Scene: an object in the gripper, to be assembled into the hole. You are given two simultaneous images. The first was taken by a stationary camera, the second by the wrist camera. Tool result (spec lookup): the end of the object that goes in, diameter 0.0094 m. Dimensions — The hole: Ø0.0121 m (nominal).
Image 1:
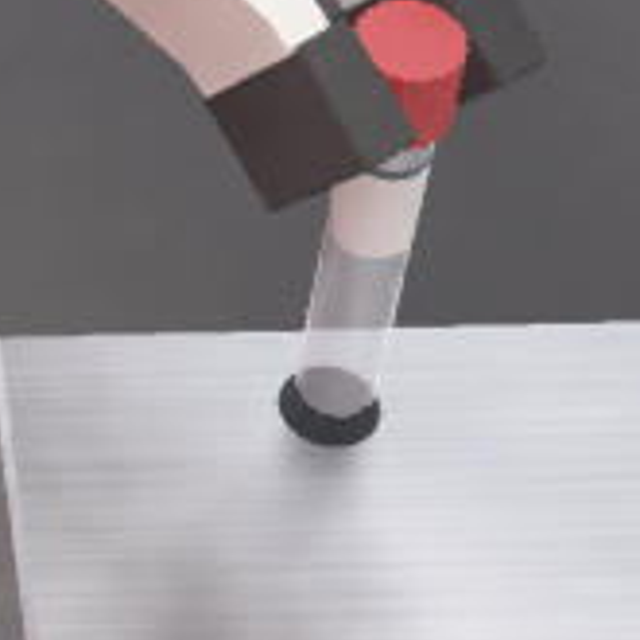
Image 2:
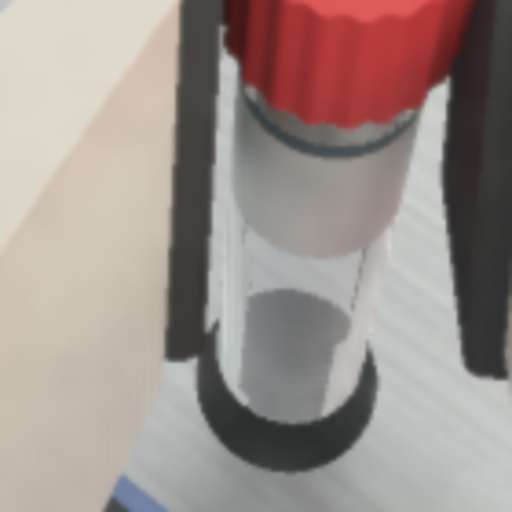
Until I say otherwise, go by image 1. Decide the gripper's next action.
It's lined up and straight, so guide it straight in.
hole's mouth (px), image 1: [329, 406]
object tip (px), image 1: [335, 386]
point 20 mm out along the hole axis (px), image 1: [353, 298]
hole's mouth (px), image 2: [286, 378]
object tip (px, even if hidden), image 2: [289, 354]
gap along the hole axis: 4 mm
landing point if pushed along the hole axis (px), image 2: [286, 375]
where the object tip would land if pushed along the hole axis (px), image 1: [330, 407]
